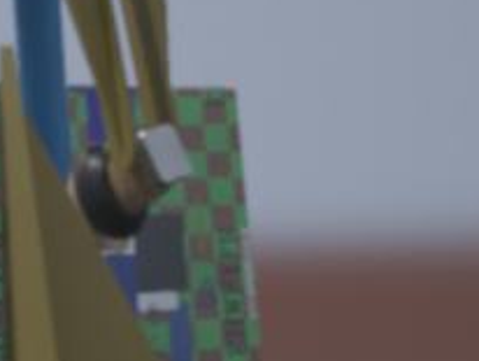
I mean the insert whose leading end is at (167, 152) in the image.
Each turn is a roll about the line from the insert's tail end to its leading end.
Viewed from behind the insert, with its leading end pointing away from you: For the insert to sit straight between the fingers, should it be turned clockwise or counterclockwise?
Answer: counterclockwise
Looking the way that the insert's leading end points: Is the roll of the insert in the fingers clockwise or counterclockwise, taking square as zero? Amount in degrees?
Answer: clockwise, 16 degrees
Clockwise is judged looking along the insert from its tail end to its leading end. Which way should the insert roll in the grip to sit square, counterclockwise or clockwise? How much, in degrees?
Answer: counterclockwise, 16 degrees
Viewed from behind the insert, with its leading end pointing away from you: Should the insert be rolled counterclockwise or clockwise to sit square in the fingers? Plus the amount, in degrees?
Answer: counterclockwise, 16 degrees
